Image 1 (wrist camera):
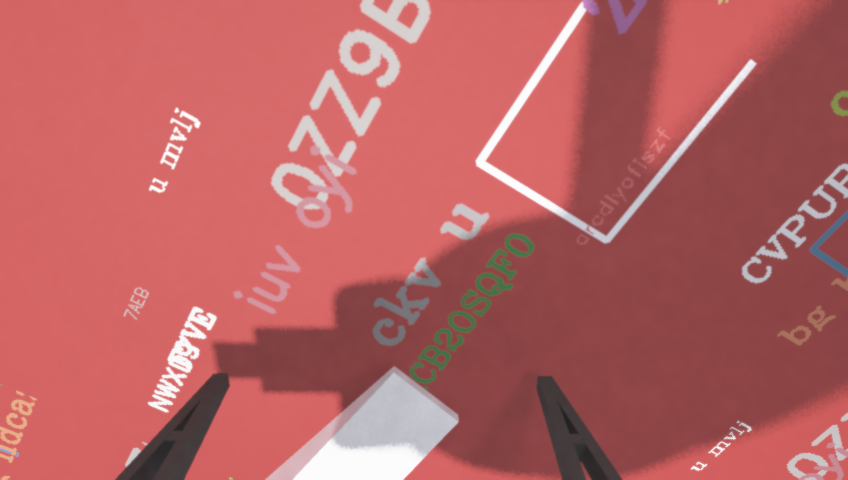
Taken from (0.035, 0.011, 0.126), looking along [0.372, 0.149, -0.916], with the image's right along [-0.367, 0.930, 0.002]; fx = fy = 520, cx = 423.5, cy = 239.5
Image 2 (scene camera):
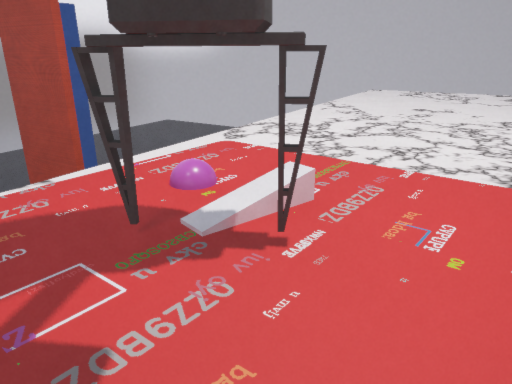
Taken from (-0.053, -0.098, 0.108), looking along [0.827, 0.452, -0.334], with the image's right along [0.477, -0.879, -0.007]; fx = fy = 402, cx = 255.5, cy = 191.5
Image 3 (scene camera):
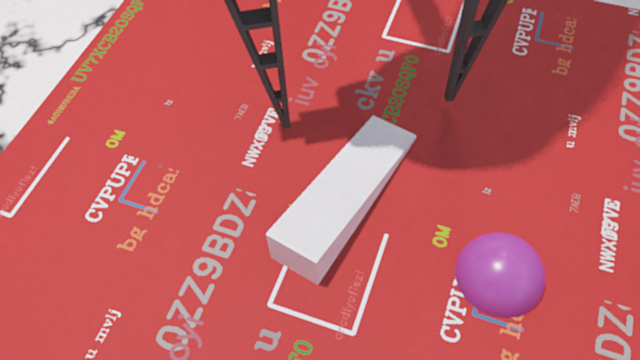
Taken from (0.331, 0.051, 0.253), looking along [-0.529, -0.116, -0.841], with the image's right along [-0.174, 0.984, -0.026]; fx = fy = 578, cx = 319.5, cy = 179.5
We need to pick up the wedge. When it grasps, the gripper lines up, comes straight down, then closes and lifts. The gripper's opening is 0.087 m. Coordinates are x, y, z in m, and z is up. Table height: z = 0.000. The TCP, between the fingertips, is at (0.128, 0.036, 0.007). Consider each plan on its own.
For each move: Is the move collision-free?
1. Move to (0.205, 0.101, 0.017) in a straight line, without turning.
No
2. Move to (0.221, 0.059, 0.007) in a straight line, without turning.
No
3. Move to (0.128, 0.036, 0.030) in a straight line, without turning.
Yes
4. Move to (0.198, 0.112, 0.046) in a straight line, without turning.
Yes
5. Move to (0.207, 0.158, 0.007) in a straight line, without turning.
No
